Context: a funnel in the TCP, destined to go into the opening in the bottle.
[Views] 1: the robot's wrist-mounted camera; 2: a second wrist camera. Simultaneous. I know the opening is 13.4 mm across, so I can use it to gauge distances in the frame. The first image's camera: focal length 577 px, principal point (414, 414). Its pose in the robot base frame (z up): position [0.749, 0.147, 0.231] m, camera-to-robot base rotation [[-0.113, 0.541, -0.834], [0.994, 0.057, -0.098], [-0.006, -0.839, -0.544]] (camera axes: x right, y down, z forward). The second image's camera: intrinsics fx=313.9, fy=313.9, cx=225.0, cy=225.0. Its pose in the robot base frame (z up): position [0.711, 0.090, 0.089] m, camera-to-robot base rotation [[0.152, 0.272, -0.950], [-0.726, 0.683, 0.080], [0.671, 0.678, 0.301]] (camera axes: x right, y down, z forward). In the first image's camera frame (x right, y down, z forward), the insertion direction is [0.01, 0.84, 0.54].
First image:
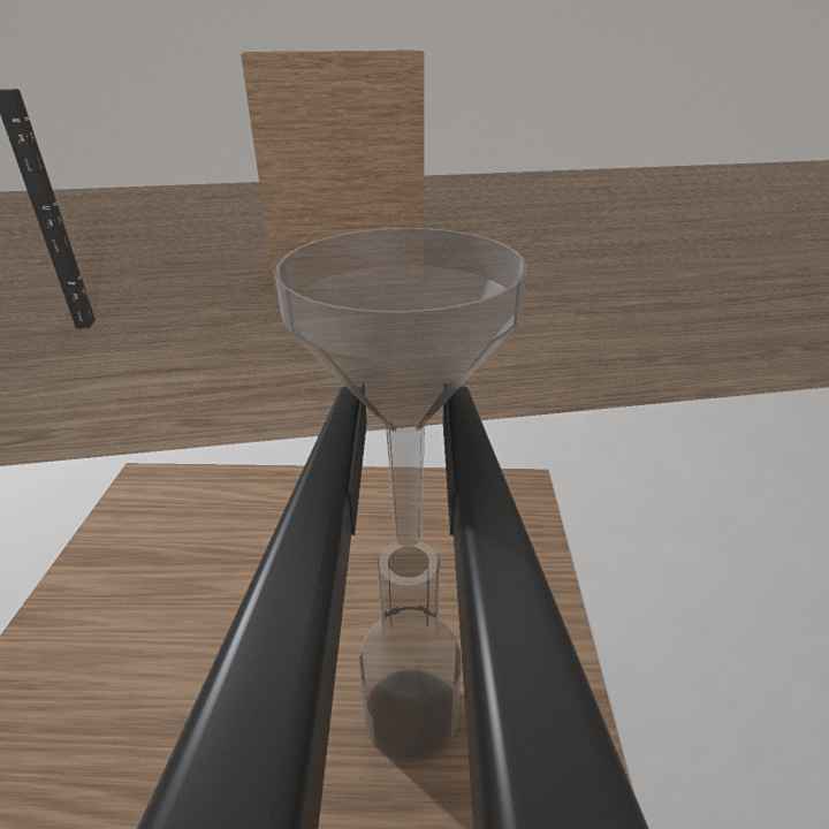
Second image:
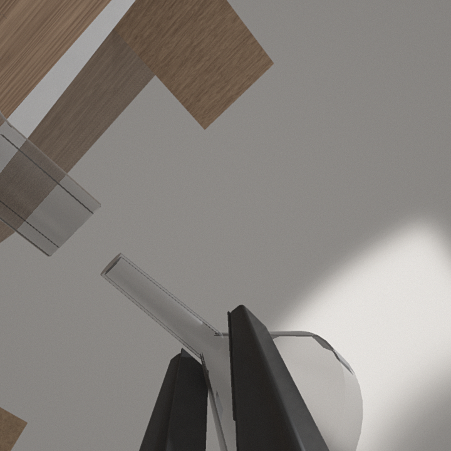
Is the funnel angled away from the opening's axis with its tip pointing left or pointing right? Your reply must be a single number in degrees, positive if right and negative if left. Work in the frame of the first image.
0
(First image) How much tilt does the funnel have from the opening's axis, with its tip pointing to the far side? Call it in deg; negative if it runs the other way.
0
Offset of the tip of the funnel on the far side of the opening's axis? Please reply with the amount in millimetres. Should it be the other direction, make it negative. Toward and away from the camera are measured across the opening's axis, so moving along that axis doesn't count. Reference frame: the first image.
-2.2
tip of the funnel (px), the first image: (408, 536)
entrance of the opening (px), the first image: (408, 561)
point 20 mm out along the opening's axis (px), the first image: (407, 515)
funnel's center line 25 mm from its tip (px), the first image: (406, 474)
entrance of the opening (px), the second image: (76, 230)
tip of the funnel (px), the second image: (110, 263)
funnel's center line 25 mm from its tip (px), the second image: (172, 314)
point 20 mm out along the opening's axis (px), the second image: (129, 274)
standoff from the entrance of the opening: 13.3 mm
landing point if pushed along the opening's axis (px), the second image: (73, 233)
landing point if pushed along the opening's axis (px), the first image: (408, 566)
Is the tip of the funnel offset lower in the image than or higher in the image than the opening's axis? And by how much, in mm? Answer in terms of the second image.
1.1 mm lower
